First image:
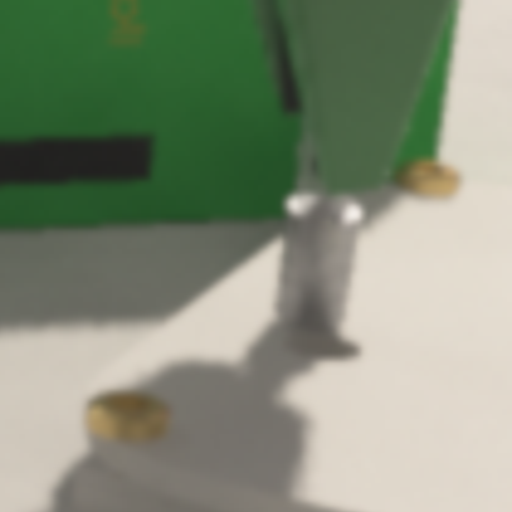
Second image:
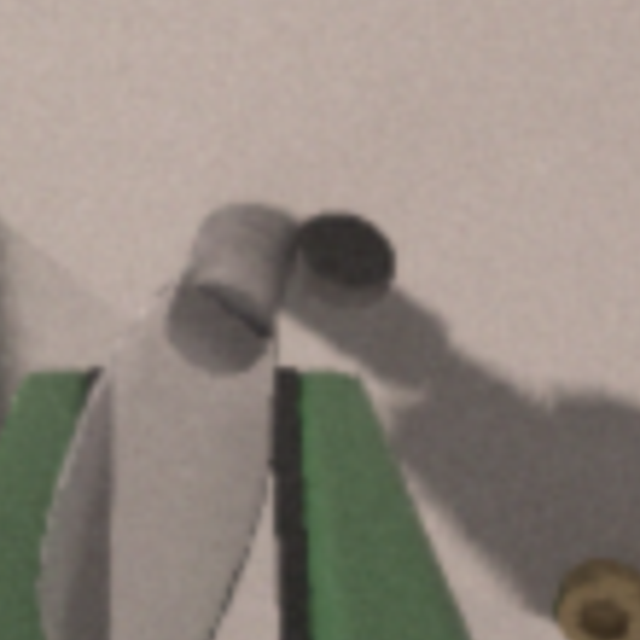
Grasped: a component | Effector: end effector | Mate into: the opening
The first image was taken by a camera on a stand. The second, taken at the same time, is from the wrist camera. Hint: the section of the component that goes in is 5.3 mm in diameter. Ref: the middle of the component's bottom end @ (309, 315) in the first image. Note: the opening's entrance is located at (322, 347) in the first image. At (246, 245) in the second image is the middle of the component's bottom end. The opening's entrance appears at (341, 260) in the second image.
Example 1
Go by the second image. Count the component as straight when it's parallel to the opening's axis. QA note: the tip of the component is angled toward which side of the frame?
Left

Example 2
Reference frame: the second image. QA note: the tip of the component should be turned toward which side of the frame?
Right

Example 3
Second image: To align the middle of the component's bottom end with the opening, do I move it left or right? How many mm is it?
4.8 mm right

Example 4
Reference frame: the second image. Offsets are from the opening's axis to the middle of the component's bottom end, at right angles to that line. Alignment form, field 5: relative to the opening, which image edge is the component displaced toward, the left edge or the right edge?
Left edge
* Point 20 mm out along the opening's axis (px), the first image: (357, 72)
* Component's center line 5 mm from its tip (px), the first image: (318, 251)
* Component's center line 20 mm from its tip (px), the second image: (171, 465)
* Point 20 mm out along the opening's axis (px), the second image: (254, 480)
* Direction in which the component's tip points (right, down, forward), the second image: [0.18, -0.40, 0.90]
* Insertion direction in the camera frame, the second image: [0.24, -0.40, 0.88]
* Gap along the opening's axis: 0.7 mm
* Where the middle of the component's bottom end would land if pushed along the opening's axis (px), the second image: (249, 238)
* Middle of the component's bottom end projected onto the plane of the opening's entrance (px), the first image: (307, 324)

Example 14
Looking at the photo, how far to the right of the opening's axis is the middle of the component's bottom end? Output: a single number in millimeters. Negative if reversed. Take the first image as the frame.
-1.2

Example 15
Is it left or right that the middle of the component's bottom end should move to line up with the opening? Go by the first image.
Right
